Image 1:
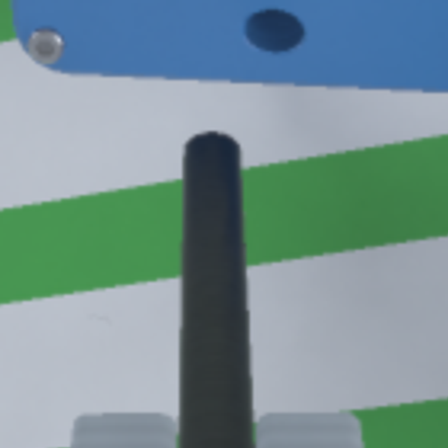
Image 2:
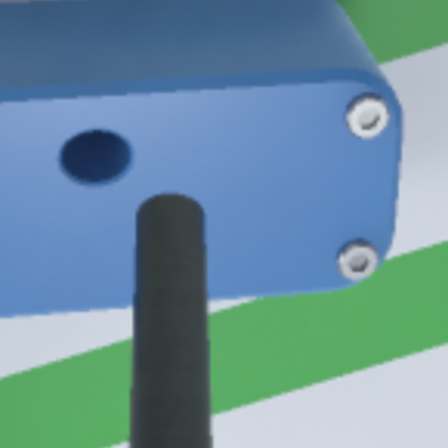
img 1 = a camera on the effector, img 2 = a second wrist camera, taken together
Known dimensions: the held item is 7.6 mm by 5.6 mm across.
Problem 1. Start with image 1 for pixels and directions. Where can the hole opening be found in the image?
(273, 32)
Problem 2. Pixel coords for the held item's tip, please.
(212, 150)
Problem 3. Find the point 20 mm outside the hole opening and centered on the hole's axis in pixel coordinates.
(256, 96)
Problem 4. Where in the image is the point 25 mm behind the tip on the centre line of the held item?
(213, 254)
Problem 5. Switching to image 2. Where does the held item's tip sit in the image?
(170, 216)
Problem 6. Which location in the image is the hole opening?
(96, 157)
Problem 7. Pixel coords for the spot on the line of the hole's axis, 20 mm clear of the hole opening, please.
(118, 234)
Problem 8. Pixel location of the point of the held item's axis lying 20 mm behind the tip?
(170, 310)
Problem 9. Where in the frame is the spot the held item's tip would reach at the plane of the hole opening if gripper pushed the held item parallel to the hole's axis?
(136, 116)
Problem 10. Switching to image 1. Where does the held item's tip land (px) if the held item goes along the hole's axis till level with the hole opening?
(238, 61)
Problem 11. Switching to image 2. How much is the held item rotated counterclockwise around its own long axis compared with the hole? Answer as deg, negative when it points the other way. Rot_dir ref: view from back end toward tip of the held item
-1
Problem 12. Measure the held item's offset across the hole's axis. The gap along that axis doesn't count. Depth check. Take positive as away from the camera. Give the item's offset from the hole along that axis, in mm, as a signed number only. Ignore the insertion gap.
-3.5
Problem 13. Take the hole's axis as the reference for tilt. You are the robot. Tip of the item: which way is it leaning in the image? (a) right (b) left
a
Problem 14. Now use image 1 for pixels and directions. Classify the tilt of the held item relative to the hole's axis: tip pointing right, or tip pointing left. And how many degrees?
8° left
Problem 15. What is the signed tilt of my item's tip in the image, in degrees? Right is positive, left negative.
-8°
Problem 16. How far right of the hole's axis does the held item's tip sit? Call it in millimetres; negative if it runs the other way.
-3.6
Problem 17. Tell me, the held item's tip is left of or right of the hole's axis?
left
